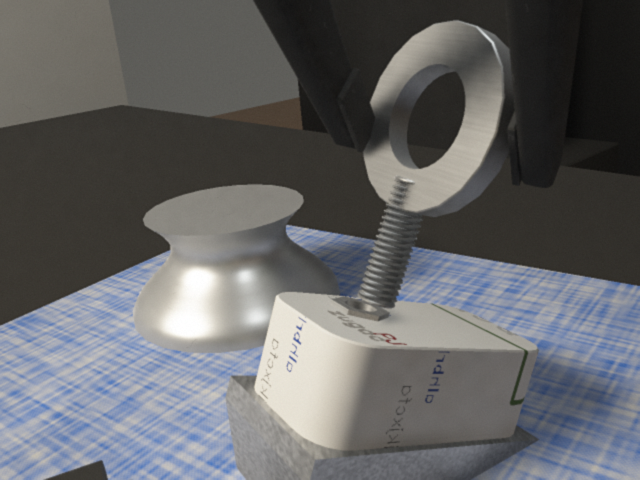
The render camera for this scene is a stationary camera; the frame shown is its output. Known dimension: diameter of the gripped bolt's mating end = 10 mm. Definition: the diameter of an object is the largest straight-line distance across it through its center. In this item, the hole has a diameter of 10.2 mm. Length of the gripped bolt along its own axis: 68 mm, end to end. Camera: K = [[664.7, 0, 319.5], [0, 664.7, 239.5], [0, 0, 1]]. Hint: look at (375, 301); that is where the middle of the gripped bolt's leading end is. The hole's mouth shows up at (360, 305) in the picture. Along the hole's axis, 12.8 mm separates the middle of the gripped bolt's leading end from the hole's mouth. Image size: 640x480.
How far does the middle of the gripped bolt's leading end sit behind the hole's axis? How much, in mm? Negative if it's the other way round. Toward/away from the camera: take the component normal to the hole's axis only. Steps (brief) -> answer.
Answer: Leading end at (375, 301), hole at (360, 305)
Gap along the axis ≈ 12.8 mm
Pushed straight in, it lands at (363, 350)
Its miss has a component of 41.5 px toward the viewer
Scale that way ≈ 0.89 px/mm
Offset = 41.5 / 0.89 = 46.6 mm
Final answer: -46.6

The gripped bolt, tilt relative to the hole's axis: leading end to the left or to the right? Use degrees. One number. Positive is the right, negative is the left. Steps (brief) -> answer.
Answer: Leading end at (375, 301)
50 mm back along its center line: (439, 101)
If it were straight, that would be at (429, 99)
The difference has a component of 11.1 px to the right
At about 4.3 px/mm, that's 11.1 / 4.3 = 2.6 mm
Its tail end leans asin(2.6 / 50) = 3° that way, so its leading end points to the left
Final answer: -3

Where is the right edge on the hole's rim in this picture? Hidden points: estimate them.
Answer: (376, 310)

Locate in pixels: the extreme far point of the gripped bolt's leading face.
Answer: (376, 297)

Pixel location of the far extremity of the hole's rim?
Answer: (361, 302)

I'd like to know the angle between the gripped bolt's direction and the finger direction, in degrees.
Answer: 59°

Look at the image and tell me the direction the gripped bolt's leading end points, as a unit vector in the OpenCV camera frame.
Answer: [-0.28, 0.94, 0.16]

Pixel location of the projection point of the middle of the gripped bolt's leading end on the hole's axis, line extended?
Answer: (370, 267)
